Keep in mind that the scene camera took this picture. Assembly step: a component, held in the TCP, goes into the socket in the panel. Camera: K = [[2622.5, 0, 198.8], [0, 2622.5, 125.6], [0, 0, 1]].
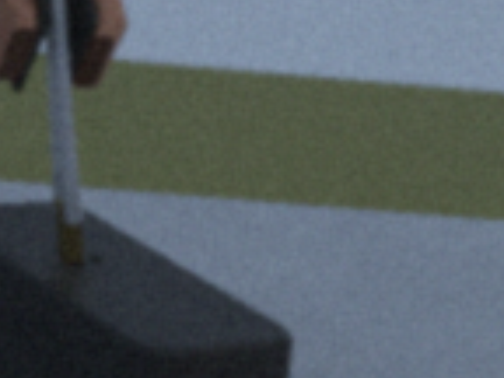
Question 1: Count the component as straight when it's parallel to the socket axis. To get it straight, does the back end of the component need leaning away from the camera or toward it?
Away from the camera
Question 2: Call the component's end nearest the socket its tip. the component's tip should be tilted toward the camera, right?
yes
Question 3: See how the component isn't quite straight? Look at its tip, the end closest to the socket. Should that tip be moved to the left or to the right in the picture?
Left
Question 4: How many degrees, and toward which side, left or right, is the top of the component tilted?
9 degrees, left
